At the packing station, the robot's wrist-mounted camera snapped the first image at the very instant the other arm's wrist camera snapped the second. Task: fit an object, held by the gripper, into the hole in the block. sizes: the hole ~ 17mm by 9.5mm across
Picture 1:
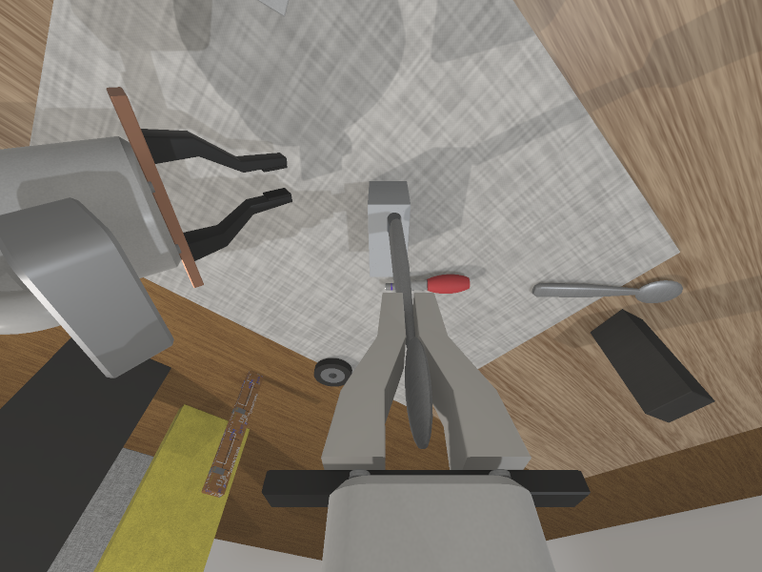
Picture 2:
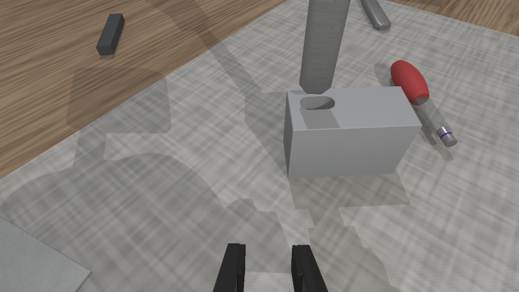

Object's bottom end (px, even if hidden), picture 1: (394, 225)
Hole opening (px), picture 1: (394, 224)
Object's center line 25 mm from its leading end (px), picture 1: (397, 247)
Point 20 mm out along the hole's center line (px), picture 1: (395, 239)
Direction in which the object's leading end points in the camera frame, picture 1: [-0.04, -0.64, 0.76]
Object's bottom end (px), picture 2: (313, 91)
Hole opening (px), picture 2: (317, 102)
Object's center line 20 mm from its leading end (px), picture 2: (320, 52)
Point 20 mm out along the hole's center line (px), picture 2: (323, 68)
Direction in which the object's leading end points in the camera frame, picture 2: [0.00, 0.66, 0.75]
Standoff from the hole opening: 7 mm
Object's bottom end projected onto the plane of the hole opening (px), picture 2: (312, 102)
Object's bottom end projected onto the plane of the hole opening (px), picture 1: (394, 220)
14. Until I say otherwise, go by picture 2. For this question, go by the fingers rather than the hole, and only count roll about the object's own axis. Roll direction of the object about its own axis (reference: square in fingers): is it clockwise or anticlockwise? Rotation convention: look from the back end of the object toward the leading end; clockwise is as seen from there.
Clockwise
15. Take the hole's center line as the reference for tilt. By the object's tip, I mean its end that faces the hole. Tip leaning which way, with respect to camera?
Toward the camera.
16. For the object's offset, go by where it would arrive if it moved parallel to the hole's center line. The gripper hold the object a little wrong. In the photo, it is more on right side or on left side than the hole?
Left side
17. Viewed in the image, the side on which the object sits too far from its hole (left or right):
Left
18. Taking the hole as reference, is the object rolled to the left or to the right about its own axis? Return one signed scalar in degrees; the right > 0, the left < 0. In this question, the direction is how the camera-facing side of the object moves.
-9
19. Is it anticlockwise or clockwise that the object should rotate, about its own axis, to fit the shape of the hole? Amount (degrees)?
9° anticlockwise
